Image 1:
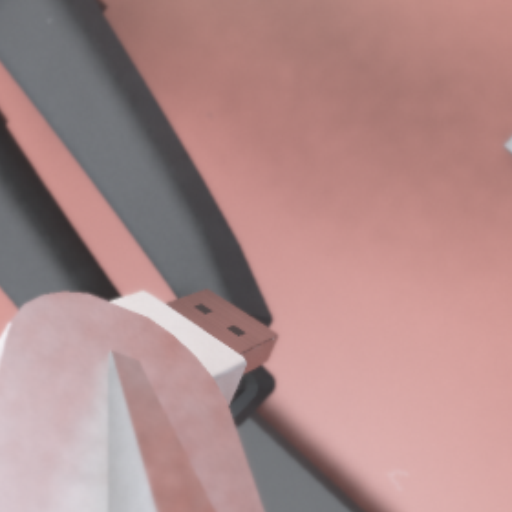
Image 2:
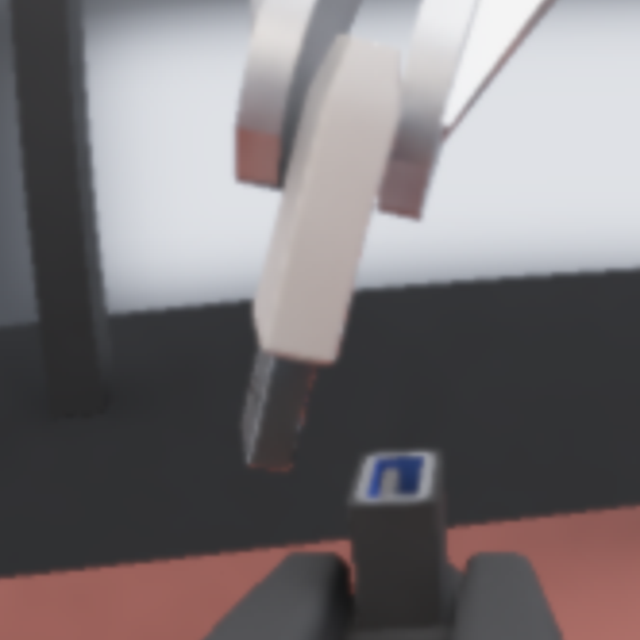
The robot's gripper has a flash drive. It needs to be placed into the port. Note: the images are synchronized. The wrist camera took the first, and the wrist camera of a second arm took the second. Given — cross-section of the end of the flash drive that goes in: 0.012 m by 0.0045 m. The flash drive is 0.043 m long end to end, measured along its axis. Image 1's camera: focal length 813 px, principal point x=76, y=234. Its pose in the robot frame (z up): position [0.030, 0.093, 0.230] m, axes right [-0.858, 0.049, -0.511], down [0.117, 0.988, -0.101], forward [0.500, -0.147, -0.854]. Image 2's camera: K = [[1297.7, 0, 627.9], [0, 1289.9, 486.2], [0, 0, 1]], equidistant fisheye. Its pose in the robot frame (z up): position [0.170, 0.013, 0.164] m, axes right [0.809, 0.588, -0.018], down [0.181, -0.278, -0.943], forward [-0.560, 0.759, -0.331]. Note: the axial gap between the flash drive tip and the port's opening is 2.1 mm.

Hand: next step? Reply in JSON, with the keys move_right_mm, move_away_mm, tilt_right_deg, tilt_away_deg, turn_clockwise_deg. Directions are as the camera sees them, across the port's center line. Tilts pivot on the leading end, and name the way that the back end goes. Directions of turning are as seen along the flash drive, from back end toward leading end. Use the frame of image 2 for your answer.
{"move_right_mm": 13.1, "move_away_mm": -6.2, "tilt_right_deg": -17, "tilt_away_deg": 2, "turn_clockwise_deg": 14}
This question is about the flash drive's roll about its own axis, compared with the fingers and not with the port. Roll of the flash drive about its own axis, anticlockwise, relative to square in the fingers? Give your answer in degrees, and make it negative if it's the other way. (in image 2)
+14
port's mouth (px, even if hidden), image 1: x=157, y=372
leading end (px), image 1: x=236, y=324
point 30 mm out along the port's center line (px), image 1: x=40, y=386
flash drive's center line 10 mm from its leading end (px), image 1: x=194, y=342
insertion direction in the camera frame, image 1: [0.52, 0.09, 0.85]
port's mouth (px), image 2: x=396, y=476
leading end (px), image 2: x=265, y=448
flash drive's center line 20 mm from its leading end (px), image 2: x=309, y=262
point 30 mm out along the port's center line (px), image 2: x=379, y=174
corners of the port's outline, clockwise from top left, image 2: x=376, y=457, x=425, y=455, x=418, y=496, x=365, y=498
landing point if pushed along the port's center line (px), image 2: x=266, y=468
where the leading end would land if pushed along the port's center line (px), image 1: x=242, y=324
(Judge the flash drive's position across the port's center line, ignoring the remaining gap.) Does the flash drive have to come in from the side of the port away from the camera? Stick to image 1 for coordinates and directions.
No
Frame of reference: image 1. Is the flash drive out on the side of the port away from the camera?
No
